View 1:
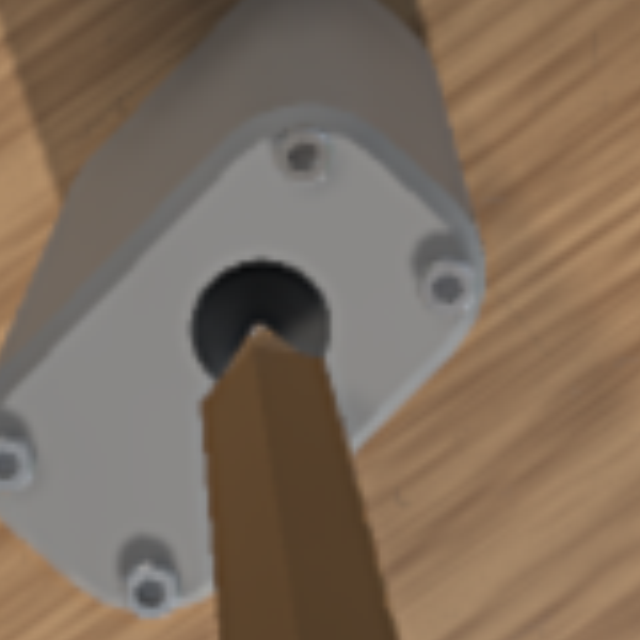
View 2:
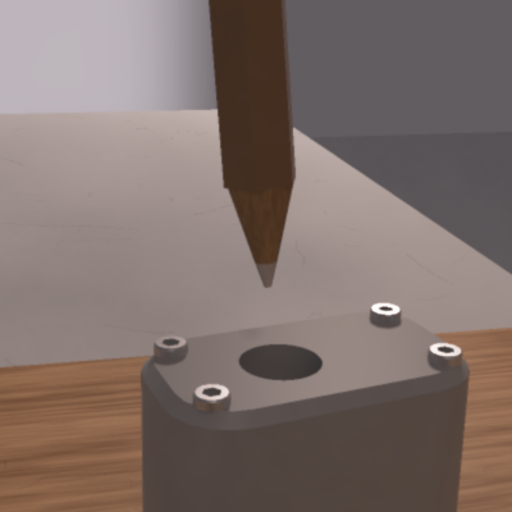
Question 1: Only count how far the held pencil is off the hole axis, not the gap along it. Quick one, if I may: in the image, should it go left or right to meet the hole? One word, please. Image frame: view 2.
right
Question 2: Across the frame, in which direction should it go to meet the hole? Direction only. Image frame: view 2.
right
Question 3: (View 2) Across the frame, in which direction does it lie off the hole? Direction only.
left
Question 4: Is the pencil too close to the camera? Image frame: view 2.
Yes.
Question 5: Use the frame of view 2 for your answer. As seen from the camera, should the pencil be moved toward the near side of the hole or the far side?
far
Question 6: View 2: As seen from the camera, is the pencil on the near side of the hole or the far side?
near
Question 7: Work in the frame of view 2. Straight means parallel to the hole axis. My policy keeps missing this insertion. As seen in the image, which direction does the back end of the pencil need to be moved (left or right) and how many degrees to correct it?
Right, 5 degrees
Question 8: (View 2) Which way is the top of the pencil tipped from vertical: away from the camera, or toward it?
away
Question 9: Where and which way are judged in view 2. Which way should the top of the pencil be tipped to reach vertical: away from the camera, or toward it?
toward
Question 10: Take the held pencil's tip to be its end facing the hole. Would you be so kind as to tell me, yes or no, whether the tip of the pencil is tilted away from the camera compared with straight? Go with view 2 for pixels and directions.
No
